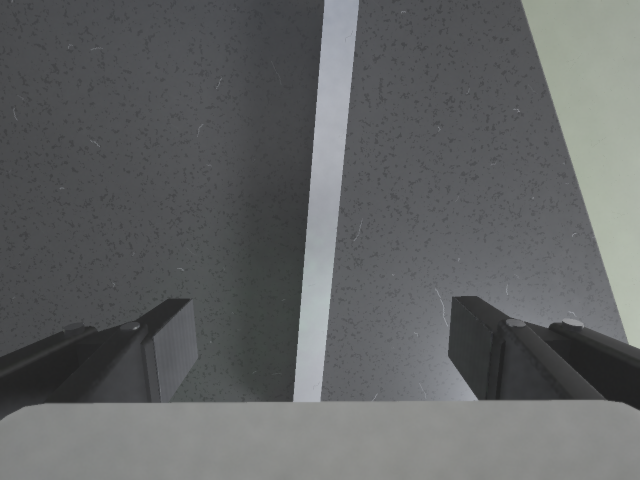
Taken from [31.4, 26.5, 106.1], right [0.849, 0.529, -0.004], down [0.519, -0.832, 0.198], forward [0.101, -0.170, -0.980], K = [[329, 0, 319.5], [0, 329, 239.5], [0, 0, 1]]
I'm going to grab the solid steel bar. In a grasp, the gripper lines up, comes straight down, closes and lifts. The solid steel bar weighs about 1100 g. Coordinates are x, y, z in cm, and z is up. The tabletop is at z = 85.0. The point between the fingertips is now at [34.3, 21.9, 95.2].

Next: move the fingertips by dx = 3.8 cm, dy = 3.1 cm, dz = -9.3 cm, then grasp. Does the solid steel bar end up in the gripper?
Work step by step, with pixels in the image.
Open fingertips: [326, 251] and [471, 250]
Their height above the table: 0.9 cm
Way in: a finger hits the solid steel bar at [326, 280].
Answer: No

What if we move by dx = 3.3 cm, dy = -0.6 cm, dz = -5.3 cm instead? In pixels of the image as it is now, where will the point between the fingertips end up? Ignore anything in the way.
[369, 321]

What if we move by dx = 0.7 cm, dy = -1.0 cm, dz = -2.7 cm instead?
[323, 324]

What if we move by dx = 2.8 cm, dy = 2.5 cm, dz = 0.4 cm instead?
[431, 316]

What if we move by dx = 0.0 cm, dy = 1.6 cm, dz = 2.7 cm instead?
[354, 327]
